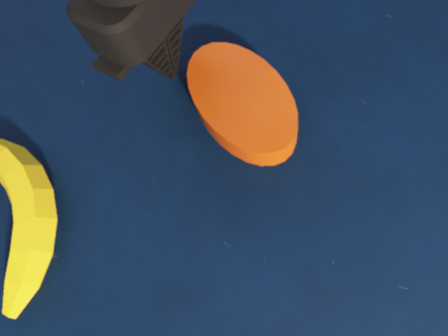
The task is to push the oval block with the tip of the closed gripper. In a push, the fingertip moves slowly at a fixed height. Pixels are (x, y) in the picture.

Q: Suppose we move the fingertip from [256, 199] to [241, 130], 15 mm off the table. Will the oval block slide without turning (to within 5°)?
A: Yes
